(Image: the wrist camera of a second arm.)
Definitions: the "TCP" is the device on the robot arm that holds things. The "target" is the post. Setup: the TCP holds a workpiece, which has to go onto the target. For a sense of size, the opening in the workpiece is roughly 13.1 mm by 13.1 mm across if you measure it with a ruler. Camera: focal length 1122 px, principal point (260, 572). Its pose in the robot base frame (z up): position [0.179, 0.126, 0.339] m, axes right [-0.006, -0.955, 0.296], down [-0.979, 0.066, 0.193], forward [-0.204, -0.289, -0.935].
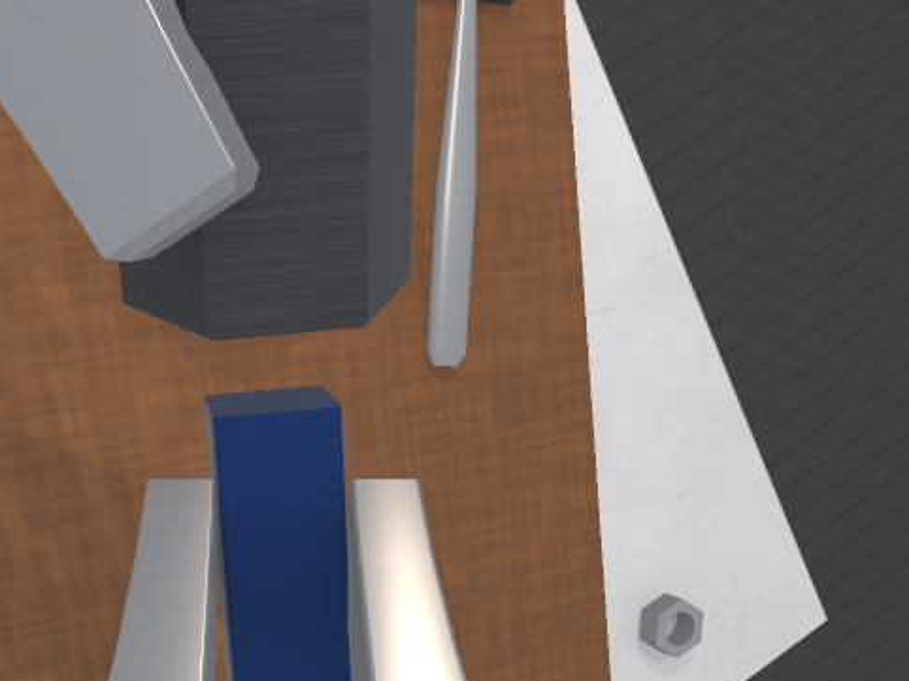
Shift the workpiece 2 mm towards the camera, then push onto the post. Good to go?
Not yet. Swing the workpiece's rear end 12° away from the camera, pivoting on its leading end. Then make that move, and guide it straight on.
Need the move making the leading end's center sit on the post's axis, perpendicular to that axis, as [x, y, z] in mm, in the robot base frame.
[-0.2, 0.9, 1.3]
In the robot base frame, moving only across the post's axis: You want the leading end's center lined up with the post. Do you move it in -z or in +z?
+z
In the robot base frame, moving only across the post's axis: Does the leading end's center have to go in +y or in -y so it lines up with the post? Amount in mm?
+y, 1 mm
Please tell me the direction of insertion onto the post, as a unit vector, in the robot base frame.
[-0.99, -0.09, -0.10]
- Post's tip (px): (270, 400)
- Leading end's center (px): (268, 293)
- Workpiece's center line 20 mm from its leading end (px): (259, 76)
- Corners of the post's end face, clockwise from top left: (203, 395), (321, 385), (343, 406), (212, 417)
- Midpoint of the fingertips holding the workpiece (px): (251, 216)
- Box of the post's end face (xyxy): [203, 385, 343, 417]
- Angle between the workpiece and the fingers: 34°
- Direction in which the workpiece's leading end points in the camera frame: [0.04, 0.85, 0.52]
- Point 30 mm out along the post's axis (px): (250, 79)
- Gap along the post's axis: 10 mm
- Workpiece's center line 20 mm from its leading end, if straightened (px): (255, 75)
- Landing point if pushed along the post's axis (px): (274, 397)
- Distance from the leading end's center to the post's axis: 2 mm
